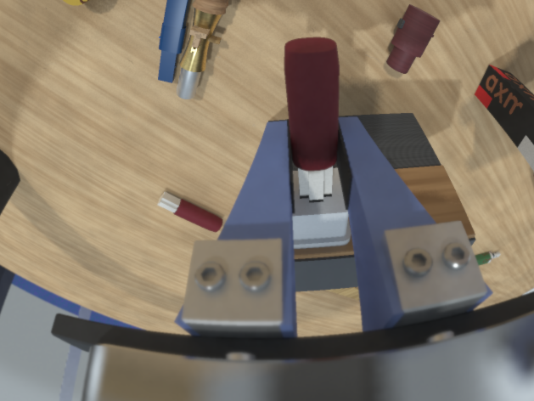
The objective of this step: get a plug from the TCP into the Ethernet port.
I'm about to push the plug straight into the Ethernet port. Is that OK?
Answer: Yes. It's lined up and straight, so push it straight in.
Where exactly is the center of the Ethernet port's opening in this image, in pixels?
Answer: (315, 190)
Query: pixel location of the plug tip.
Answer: (315, 188)
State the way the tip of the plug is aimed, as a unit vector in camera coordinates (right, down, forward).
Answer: [0.09, 0.73, 0.68]
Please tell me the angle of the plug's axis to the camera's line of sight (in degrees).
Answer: 42°
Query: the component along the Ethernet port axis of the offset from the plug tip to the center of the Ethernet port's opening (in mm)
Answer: 1 mm
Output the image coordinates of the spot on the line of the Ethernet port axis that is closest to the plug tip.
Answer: (315, 188)
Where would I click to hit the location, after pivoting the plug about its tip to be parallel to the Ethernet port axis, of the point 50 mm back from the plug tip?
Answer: (312, 62)
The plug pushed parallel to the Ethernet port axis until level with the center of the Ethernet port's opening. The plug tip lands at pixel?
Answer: (315, 190)
